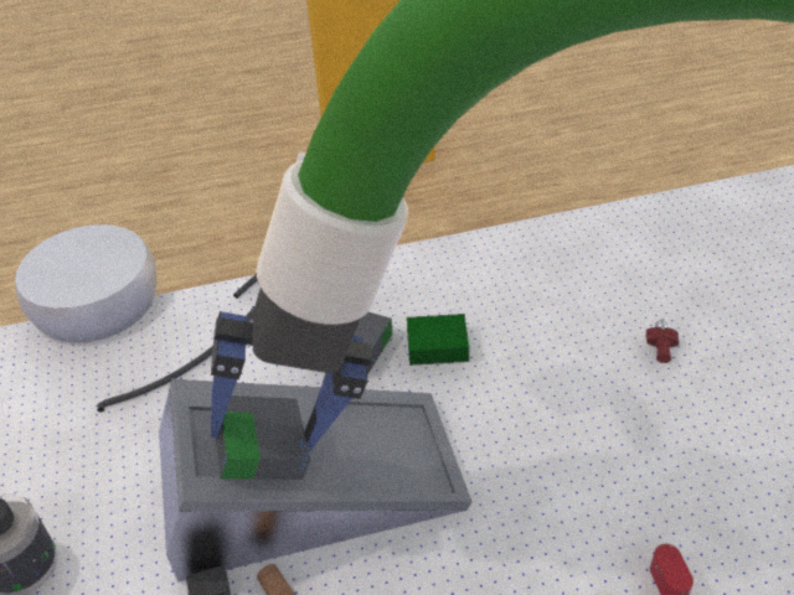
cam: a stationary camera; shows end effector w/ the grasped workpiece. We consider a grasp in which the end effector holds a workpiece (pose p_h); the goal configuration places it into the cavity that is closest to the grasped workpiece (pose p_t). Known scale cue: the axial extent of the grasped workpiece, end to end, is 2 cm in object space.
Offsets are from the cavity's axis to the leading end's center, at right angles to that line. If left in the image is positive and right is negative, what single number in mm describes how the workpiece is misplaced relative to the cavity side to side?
-13.6 mm

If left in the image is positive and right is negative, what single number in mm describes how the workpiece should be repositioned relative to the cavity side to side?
+13.6 mm

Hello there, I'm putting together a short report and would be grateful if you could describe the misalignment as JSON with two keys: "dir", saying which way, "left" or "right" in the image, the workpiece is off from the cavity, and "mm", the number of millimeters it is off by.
{"dir": "right", "mm": 13.6}

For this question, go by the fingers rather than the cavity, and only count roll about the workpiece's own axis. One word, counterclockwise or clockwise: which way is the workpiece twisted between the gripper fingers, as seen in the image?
counterclockwise
